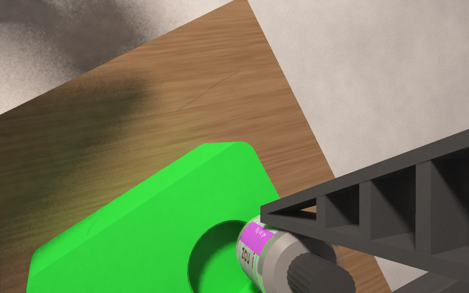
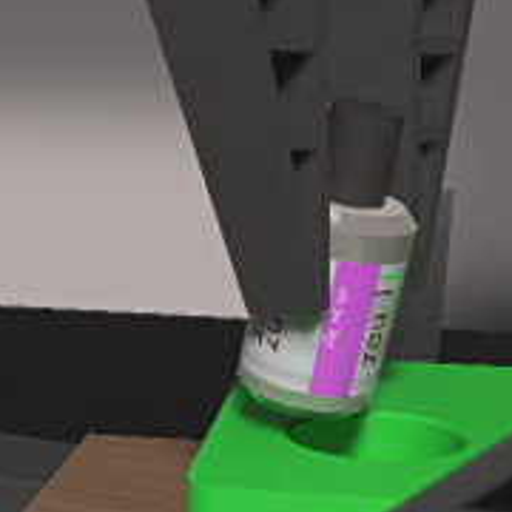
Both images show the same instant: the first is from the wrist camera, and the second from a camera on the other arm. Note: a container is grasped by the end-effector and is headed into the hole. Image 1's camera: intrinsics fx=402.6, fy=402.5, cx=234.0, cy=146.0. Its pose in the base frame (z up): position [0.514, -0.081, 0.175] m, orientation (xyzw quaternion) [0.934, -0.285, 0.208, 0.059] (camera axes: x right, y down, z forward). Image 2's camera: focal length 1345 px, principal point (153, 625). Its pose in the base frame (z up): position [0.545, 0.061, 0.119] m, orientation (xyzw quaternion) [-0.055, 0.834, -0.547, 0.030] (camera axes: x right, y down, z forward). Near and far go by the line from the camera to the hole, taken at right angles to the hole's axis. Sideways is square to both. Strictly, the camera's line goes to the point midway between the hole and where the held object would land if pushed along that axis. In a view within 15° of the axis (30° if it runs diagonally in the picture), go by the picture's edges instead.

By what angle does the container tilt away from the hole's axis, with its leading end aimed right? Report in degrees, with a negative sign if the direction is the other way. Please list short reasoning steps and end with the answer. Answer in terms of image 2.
Leading end at (302, 396)
30 mm back along its center line: (348, 193)
If it were straight, that would be at (314, 185)
The difference has a component of 35.4 px right
At about 7.27 px/mm, that's 35.4 / 7.27 = 4.9 mm
Its rear end leans asin(4.9 / 30) = 9° that way, so its leading end points left
Answer: -9
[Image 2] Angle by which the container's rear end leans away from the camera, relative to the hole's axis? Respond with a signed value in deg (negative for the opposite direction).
-7
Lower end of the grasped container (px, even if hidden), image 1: (267, 246)
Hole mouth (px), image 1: (231, 266)
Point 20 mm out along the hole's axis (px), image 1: (264, 287)
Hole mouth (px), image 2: (375, 433)
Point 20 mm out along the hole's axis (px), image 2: (386, 298)
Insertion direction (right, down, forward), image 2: [-0.01, 0.92, 0.40]
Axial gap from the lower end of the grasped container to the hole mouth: 5.2 mm
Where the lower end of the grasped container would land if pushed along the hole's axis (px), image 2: (300, 430)
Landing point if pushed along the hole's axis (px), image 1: (259, 242)
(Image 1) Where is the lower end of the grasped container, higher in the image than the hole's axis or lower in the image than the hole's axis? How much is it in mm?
10.0 mm higher
